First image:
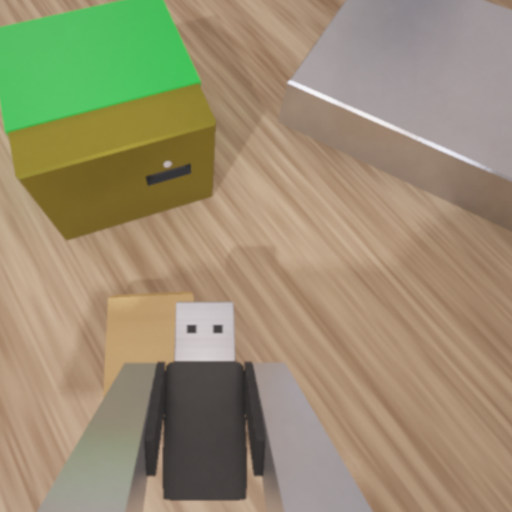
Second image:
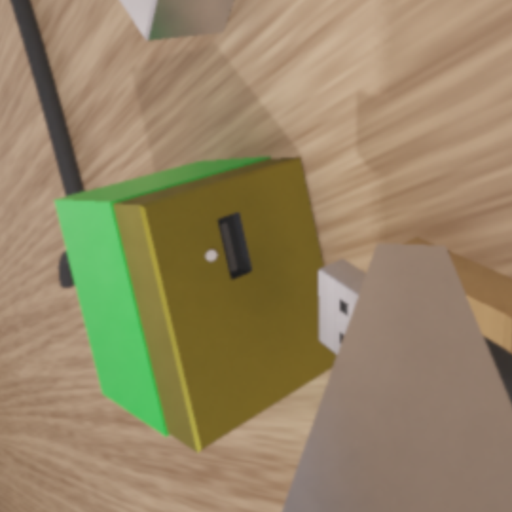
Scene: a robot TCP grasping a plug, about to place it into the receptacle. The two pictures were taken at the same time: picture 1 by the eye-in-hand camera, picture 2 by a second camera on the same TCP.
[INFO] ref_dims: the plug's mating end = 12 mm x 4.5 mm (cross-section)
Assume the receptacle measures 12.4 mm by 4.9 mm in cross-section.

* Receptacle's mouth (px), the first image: x=169, y=174
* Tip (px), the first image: x=204, y=304
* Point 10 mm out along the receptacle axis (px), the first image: x=180, y=206
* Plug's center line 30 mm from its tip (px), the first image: x=204, y=469
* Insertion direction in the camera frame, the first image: [-0.33, -0.85, 0.40]
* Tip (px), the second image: x=330, y=299
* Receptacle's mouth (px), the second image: x=235, y=245
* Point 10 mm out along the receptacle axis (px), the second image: x=262, y=249
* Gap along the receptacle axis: 37.6 mm
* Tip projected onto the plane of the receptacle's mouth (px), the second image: x=207, y=273
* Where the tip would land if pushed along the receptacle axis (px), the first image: x=155, y=163
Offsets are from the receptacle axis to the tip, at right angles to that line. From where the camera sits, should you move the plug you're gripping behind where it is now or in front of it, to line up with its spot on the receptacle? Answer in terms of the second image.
Behind
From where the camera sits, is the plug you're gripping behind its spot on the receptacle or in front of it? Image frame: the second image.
In front
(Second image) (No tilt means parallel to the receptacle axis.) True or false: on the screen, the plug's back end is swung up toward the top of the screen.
False
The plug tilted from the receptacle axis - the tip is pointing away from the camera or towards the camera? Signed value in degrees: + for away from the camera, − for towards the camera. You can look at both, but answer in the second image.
-8
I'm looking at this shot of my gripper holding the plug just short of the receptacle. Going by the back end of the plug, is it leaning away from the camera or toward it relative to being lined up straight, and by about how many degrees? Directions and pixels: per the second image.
Away from the camera, 8°
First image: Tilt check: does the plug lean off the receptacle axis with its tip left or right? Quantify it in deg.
Right, 19°
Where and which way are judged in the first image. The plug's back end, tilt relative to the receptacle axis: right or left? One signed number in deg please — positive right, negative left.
-19
